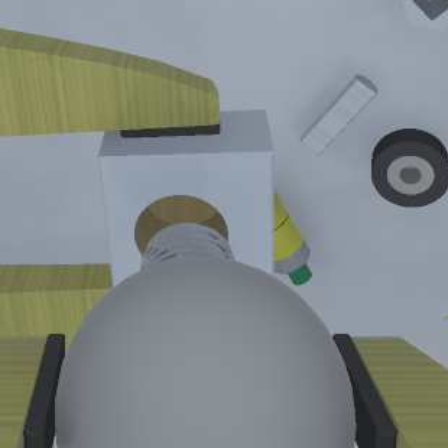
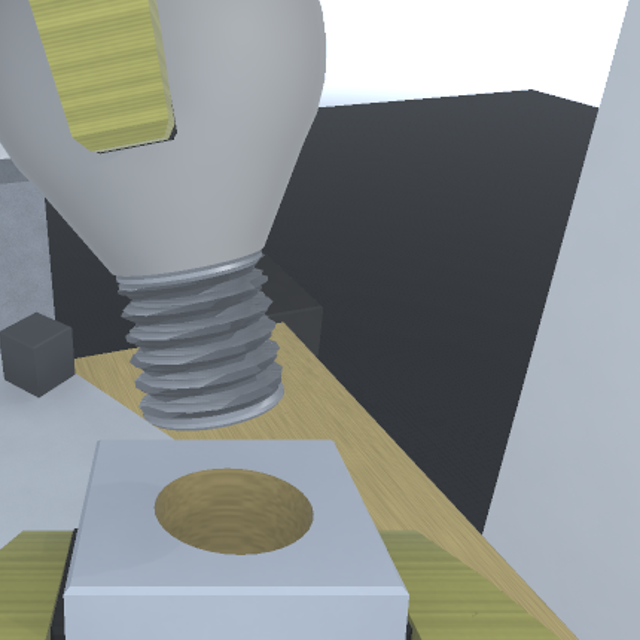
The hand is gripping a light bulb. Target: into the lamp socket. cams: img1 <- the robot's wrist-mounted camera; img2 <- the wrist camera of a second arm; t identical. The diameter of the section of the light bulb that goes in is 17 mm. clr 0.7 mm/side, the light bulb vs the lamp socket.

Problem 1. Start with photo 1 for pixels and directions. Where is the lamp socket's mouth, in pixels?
(181, 235)
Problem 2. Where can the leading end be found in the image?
(187, 264)
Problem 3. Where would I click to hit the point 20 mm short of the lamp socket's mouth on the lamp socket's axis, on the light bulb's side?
(177, 304)
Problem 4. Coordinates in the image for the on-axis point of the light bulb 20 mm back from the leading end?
(193, 325)
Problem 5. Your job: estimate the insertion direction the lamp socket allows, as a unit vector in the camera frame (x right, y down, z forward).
[0.07, -0.40, 0.91]
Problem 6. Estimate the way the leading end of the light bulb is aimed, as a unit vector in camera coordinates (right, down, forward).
[0.00, -0.23, 0.97]
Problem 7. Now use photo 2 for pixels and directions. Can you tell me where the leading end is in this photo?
(213, 404)
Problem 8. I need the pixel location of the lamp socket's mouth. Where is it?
(233, 507)
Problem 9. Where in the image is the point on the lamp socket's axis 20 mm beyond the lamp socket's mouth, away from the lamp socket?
(237, 343)
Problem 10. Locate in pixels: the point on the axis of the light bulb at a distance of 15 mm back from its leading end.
(190, 276)
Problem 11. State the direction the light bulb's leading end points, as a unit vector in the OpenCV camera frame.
[0.18, 0.97, 0.15]
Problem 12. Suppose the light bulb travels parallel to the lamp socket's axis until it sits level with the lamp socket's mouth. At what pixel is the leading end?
(212, 499)
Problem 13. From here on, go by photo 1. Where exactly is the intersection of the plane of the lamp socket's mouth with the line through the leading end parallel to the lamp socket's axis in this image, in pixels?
(188, 225)
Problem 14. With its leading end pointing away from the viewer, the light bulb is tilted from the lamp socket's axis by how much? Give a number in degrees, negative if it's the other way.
11
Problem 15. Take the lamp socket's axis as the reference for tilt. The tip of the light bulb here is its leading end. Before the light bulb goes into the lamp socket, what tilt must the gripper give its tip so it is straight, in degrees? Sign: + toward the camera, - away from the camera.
+11°
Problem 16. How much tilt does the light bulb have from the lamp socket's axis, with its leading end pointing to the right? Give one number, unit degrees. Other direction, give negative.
-4
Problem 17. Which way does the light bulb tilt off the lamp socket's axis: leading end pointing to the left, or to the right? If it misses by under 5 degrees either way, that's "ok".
ok
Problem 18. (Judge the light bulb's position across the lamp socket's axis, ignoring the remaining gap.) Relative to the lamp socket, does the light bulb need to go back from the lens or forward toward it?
Back from the lens, 2 mm.
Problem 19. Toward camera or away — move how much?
2 mm away from the camera.
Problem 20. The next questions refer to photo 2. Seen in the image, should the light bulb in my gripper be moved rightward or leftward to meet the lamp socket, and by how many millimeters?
Rightward, 2 mm
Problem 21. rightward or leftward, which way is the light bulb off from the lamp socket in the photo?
leftward
